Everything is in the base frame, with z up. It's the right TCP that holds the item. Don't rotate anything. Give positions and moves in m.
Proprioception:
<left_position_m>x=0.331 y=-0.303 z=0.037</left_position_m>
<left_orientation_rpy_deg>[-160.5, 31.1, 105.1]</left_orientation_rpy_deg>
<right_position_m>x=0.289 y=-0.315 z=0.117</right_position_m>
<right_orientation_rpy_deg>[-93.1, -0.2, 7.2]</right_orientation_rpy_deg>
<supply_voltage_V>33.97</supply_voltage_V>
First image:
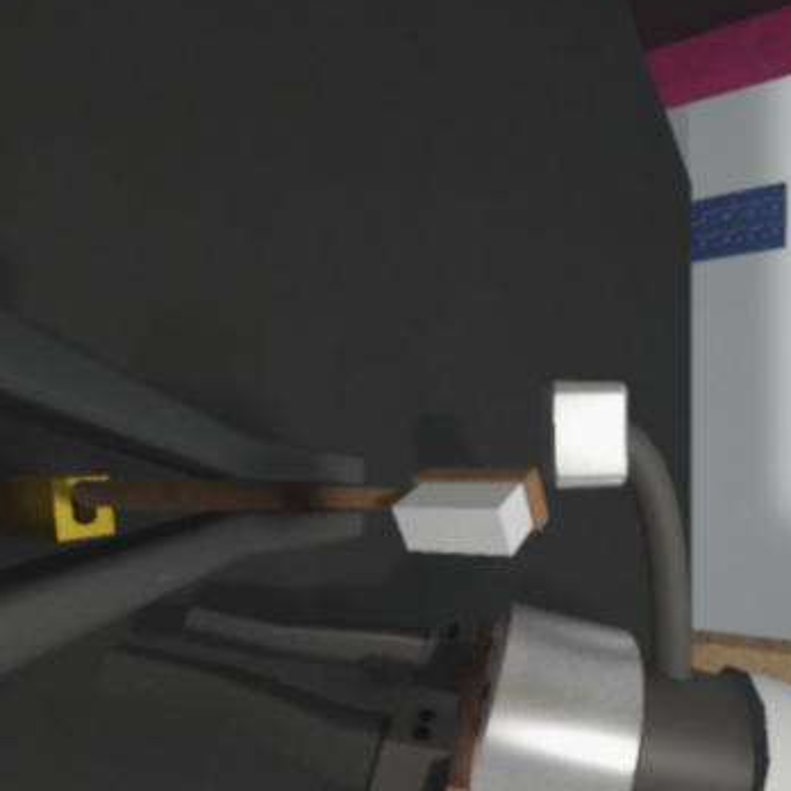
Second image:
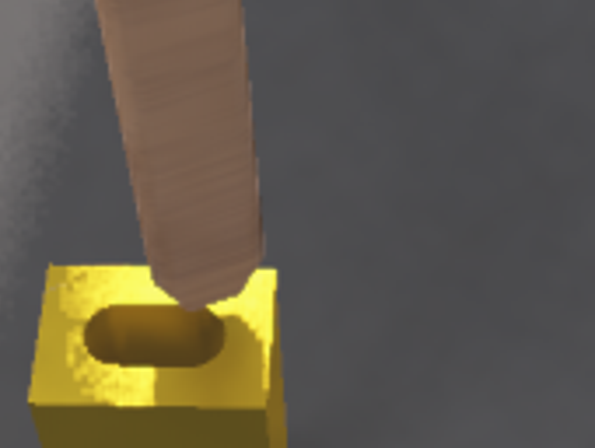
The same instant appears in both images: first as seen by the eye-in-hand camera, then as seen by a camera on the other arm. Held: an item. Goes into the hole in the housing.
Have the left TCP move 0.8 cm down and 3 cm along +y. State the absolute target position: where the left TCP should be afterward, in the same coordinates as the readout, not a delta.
x=0.331 y=-0.273 z=0.029
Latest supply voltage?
33.97 V
